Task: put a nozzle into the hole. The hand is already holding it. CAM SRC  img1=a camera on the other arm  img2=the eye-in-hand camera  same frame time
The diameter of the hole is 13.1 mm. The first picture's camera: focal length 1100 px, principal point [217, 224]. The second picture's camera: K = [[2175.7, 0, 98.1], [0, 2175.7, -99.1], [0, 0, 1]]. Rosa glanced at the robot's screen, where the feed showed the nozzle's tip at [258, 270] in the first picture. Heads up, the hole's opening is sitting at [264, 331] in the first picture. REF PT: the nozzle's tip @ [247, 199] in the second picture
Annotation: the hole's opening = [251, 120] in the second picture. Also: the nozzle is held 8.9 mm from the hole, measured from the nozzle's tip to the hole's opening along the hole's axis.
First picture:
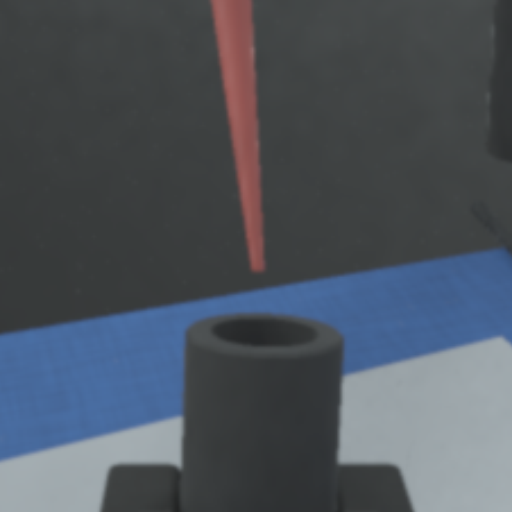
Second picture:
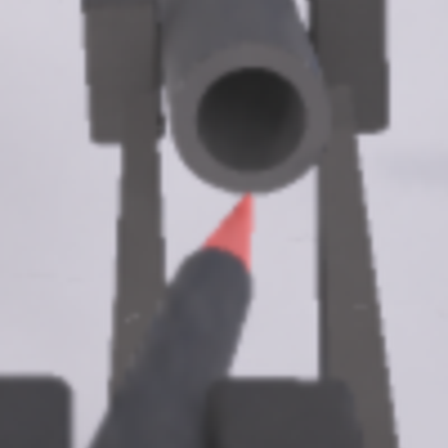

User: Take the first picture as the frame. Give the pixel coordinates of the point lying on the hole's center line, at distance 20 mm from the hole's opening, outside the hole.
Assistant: [270, 166]
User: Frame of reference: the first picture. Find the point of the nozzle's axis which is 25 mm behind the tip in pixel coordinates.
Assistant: [236, 51]
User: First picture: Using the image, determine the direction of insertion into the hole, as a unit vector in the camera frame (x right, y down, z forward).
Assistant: [-0.03, 0.98, 0.17]
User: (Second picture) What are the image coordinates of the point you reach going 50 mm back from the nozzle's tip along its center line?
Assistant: [214, 283]
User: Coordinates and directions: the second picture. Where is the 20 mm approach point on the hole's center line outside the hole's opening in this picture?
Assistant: [265, 179]
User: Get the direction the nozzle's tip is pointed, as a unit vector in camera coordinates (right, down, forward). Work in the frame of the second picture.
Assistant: [0.13, -0.02, 0.99]
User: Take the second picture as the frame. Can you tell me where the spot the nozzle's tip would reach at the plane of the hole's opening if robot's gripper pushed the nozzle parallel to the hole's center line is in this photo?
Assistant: [242, 172]
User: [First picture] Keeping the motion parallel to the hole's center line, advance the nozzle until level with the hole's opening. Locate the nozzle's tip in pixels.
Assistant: [255, 346]
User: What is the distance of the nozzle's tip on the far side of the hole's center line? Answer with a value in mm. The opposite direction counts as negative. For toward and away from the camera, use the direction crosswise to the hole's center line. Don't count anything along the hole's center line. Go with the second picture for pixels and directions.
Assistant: 6.2
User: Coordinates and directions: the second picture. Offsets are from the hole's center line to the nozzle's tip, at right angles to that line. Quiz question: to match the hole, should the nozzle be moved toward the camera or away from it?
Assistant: Toward it
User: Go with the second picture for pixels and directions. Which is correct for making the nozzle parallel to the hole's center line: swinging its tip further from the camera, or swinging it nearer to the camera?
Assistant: Nearer
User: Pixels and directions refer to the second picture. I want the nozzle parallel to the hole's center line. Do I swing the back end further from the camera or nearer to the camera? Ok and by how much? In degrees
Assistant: Further, 14°
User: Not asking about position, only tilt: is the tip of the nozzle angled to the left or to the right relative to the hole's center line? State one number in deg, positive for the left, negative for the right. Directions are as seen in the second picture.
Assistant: -5
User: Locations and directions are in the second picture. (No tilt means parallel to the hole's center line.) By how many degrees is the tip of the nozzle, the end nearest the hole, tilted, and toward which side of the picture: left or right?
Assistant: 5° to the right
